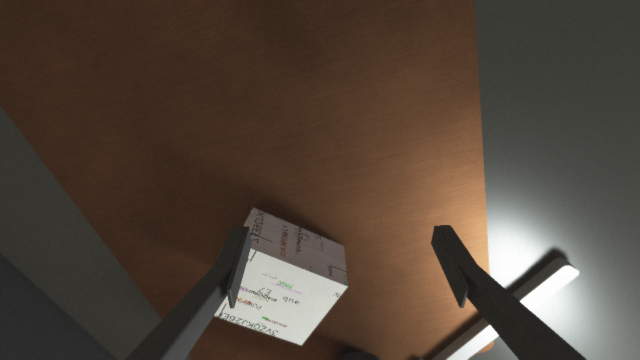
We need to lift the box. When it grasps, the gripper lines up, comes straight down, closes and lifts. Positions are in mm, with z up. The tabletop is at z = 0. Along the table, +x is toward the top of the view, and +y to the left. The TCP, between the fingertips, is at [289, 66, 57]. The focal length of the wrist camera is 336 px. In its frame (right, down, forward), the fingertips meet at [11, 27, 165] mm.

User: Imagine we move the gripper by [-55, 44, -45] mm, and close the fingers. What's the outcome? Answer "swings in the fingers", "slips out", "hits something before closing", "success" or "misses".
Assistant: hits something before closing

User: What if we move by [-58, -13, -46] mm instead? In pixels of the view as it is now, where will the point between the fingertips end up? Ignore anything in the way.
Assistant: [353, 260]

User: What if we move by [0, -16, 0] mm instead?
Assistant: [373, 234]

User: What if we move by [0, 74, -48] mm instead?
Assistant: [217, 186]

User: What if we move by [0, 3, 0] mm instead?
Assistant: [334, 234]
